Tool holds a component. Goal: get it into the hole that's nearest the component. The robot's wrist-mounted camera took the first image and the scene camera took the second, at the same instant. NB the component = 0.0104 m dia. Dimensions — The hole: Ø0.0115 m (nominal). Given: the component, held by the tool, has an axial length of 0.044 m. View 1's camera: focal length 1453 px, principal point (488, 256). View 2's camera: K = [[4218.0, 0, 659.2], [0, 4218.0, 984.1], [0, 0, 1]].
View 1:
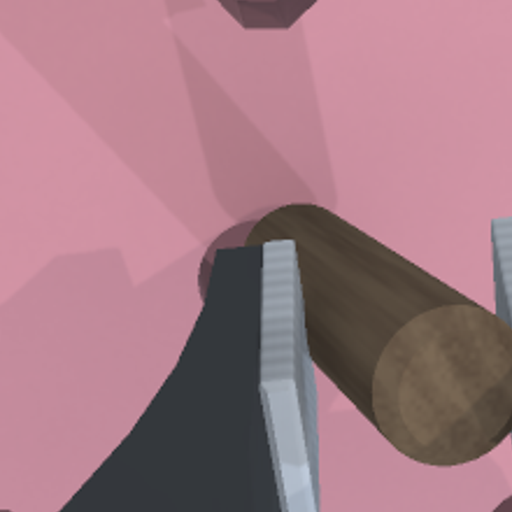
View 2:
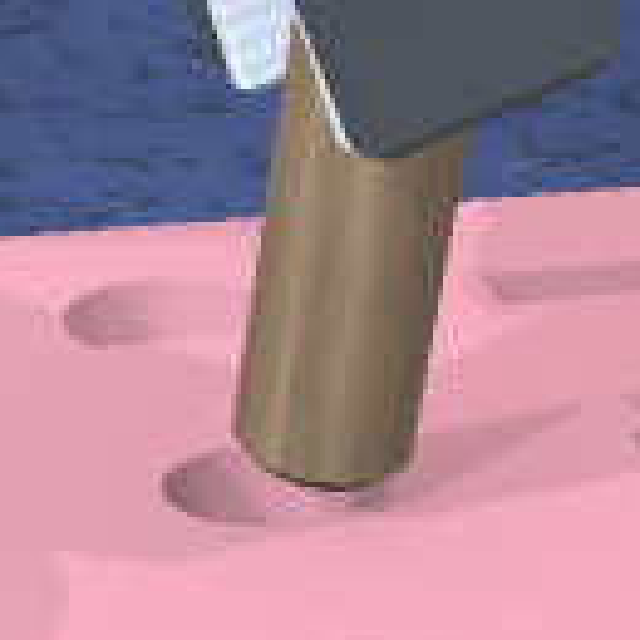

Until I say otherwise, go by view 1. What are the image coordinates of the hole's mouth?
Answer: (262, 279)
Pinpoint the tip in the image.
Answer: (296, 258)
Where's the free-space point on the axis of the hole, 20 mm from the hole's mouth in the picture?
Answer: (276, 363)
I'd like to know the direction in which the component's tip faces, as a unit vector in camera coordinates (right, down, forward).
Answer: [-0.35, -0.18, 0.92]
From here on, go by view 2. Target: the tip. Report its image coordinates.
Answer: (319, 456)
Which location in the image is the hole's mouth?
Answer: (261, 484)
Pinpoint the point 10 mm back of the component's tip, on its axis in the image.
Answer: (345, 301)
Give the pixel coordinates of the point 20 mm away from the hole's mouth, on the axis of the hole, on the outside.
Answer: (251, 152)
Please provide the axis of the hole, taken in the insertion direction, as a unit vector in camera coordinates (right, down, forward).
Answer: [-0.02, 0.86, 0.50]
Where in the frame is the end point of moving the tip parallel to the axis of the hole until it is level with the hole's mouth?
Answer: (320, 499)
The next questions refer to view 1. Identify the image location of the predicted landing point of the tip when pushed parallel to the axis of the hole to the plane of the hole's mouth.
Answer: (293, 249)
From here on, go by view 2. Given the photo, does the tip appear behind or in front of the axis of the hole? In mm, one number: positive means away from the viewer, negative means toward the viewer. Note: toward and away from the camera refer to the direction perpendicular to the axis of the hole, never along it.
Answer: -2.2
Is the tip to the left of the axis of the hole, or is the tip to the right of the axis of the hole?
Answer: Right
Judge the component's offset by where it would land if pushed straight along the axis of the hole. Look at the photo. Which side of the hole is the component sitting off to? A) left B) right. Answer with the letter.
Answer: B
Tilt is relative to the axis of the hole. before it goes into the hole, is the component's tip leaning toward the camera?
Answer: no
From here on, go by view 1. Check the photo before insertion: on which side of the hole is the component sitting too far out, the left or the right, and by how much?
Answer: The right, 3.3 mm
